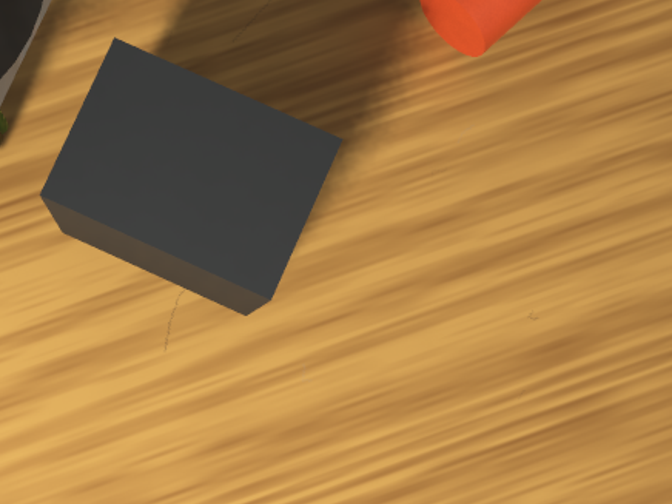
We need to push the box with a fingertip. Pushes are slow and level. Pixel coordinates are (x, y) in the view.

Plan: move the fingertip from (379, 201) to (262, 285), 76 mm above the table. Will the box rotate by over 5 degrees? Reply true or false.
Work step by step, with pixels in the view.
In the view, it goes mostly left.
The center of mass is at (186, 191). Projected to the push's height, it's at (190, 171).
The push's line passes below the center of mass.
Pushing left, below the center of mass, turns it clockwise.
Answer: true
